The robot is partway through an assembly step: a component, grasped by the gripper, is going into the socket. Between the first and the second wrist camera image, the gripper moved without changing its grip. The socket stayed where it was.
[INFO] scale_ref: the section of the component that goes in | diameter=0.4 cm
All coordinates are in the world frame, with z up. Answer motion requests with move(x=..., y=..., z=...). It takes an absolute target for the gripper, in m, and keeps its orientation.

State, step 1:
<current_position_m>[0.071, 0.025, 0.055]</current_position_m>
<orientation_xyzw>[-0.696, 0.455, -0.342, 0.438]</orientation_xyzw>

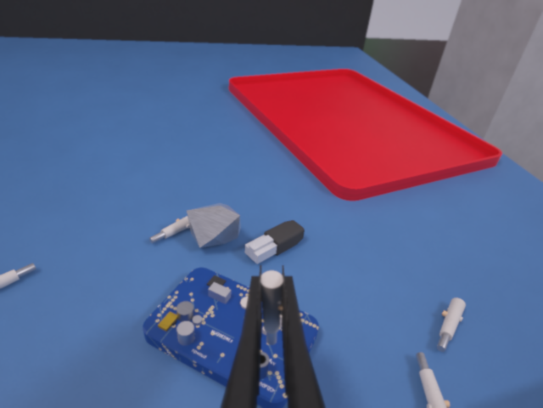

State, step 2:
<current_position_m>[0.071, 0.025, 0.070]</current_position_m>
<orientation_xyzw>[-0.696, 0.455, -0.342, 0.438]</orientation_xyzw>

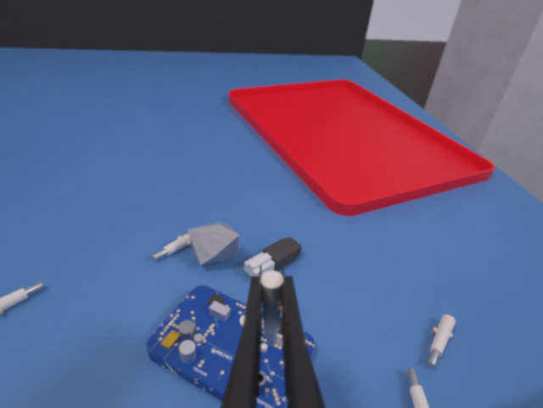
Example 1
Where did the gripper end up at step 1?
[0.071, 0.025, 0.055]
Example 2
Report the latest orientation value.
[-0.696, 0.455, -0.342, 0.438]
